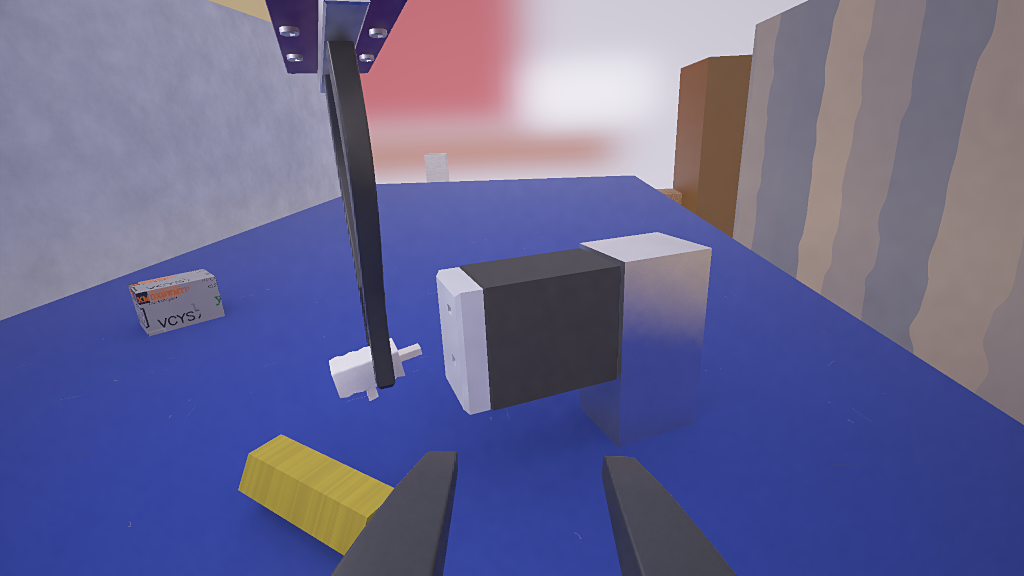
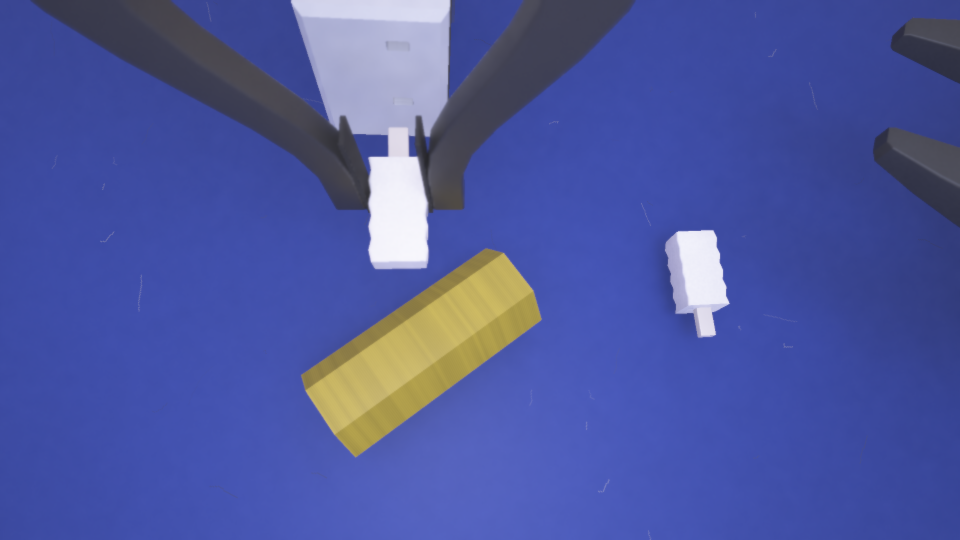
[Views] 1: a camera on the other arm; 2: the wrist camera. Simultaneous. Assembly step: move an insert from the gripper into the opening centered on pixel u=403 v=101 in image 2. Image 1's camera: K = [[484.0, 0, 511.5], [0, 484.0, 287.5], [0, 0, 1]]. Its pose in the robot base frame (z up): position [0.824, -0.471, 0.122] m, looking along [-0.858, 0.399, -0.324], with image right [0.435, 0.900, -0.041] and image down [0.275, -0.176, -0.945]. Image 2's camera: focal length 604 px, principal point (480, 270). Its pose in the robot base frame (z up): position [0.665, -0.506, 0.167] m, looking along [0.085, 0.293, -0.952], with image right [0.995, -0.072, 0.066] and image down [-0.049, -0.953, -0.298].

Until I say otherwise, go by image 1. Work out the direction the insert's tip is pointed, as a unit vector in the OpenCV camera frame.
[0.90, -0.30, 0.32]
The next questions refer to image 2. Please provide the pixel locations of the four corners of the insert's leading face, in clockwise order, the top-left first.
(388, 127), (408, 127), (408, 132), (388, 132)
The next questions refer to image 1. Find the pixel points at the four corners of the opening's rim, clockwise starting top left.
(452, 353), (455, 359), (456, 366), (452, 361)
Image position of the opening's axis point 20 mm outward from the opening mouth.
(402, 371)
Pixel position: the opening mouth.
(454, 360)
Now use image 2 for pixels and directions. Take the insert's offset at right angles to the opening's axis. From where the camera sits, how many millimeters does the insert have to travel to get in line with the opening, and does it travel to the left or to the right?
0.8 mm, to the right
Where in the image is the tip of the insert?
(398, 129)
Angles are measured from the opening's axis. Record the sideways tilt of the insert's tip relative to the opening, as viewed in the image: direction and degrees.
Left, 3°
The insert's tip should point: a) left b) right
b
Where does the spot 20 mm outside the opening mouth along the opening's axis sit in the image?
(399, 174)
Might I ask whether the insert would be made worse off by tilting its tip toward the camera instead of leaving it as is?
Yes
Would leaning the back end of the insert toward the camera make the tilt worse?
No
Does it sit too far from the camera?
No.
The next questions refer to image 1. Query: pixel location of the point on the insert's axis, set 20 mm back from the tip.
(366, 367)
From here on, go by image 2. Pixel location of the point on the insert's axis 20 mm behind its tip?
(399, 214)
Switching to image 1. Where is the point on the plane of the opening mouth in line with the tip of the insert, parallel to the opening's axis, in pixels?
(452, 342)
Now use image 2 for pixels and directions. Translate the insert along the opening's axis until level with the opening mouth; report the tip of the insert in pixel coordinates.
(400, 83)
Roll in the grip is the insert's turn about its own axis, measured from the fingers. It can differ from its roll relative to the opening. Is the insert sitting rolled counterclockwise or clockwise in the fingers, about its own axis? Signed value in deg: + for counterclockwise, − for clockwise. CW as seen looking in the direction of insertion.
-4
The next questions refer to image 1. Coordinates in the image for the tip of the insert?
(420, 348)
